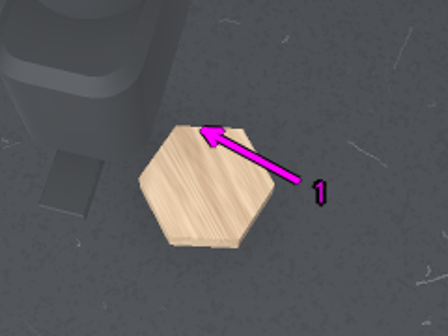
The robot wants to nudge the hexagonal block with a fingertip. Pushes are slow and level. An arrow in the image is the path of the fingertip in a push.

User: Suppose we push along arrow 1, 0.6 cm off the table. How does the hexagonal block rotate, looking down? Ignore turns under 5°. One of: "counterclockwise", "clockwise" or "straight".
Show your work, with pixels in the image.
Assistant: The push goes from [297, 180] to [204, 130].
In the image, it goes mostly left.
The center of mass is at [206, 186].
The push's line passes above the center of mass.
Pushing left, above the center of mass, turns it counterclockwise.
Answer: counterclockwise
